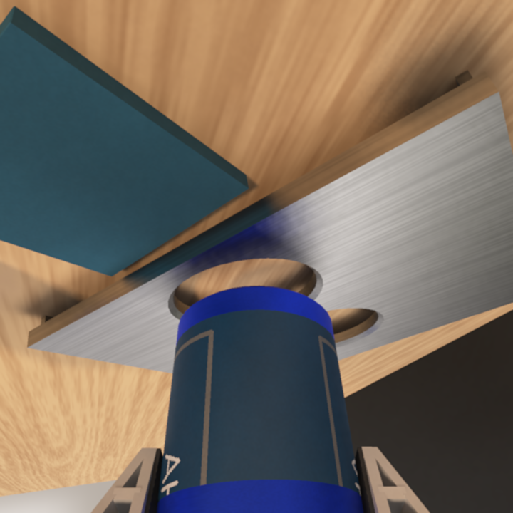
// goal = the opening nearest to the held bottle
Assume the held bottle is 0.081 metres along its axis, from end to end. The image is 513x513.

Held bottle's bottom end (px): (255, 328)
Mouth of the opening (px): (246, 298)
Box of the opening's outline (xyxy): [174, 261, 317, 326]
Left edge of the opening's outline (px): (175, 310)
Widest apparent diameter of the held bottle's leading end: 140 px
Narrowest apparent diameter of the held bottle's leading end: 75 px
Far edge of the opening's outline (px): (251, 324)
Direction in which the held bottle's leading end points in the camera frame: [-0.02, -0.75, 0.66]
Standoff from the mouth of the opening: 13.7 mm
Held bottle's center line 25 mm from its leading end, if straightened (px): (266, 399)
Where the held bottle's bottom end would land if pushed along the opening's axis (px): (249, 293)

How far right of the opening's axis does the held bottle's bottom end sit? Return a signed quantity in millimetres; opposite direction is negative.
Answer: +1.3

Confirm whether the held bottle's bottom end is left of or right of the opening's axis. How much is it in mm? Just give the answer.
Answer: 1.3 mm right

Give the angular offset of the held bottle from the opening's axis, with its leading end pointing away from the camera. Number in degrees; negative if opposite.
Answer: +11

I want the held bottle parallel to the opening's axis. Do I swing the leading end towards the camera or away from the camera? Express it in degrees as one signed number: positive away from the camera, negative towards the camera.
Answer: -11

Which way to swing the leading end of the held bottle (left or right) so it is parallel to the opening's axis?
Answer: Left

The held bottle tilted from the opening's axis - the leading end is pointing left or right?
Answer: Right

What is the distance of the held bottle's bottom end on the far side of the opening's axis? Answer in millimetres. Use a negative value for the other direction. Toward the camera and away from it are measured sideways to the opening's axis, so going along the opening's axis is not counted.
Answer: -3.9
